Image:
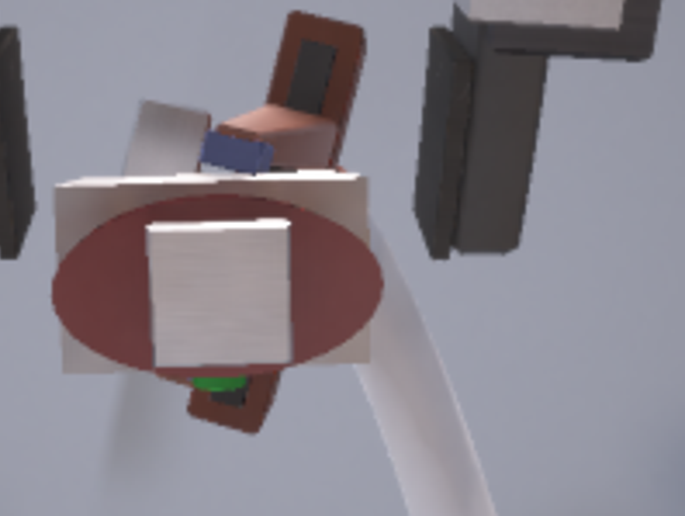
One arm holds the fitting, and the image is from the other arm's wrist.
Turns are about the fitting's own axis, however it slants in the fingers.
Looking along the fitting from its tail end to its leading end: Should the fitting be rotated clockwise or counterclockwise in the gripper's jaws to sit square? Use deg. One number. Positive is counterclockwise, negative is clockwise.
16
